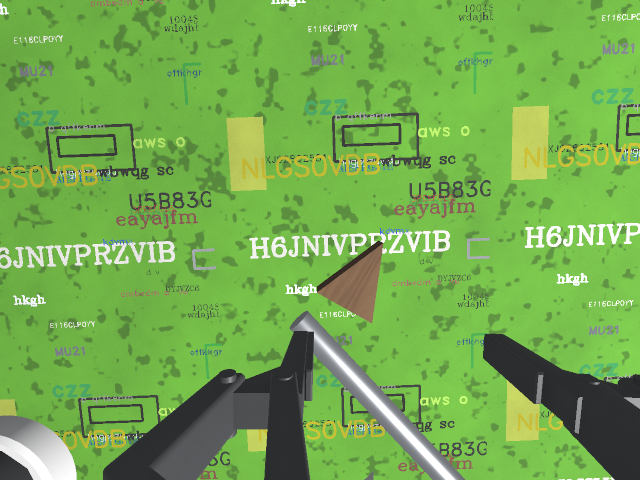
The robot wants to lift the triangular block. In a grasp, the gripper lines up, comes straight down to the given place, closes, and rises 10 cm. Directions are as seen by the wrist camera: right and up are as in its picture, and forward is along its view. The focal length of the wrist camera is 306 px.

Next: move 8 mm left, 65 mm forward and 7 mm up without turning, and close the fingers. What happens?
A finger catches its edge, and pushes it aside.

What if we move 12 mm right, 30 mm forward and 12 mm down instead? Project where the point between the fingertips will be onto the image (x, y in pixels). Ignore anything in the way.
[406, 347]

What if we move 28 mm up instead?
[397, 273]

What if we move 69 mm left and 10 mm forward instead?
[228, 336]

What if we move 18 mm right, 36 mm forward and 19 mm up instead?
[415, 283]

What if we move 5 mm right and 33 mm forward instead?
[392, 322]

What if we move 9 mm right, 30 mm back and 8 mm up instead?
[457, 353]

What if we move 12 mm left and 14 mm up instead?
[367, 310]
